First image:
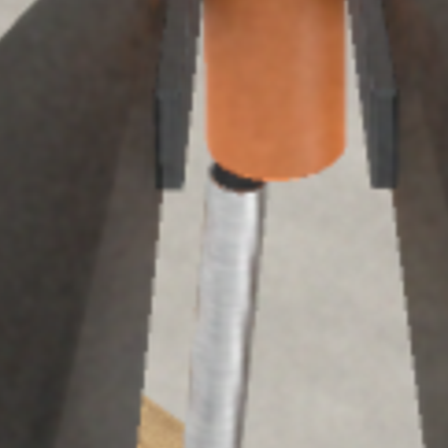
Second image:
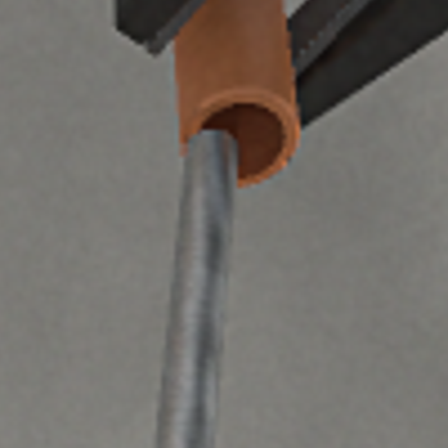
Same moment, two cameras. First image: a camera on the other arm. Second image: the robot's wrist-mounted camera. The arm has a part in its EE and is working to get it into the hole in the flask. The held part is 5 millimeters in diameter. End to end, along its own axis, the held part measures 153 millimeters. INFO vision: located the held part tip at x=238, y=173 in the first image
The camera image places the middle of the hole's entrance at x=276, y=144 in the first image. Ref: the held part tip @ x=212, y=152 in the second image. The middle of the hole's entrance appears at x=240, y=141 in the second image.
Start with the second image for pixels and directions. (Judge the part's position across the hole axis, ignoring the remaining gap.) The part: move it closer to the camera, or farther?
Farther

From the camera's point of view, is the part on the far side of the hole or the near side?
The near side

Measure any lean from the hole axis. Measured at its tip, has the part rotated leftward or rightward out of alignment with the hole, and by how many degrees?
Rightward, 7°
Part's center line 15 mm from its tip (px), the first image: x=223, y=333
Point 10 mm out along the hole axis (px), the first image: x=278, y=260
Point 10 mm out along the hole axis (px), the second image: x=247, y=218
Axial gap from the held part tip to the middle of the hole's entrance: 3 mm
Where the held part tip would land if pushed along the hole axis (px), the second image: x=210, y=131
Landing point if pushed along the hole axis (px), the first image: x=238, y=140
